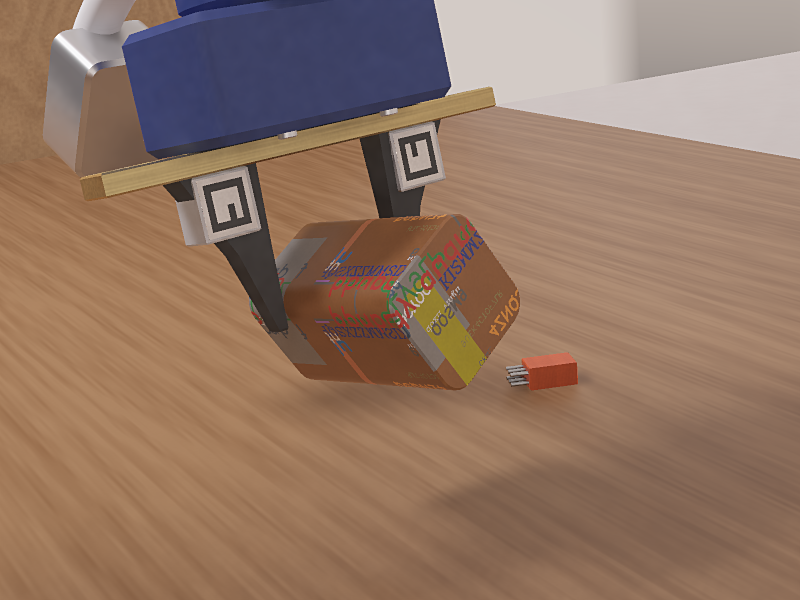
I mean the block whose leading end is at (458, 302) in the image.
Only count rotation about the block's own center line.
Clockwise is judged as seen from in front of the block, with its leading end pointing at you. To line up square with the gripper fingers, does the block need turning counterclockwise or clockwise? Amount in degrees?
Clockwise, 31°
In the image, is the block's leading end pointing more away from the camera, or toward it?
Toward
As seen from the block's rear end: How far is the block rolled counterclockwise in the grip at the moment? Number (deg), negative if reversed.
-31
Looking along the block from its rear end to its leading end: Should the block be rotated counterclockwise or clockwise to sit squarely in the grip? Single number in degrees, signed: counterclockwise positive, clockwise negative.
31
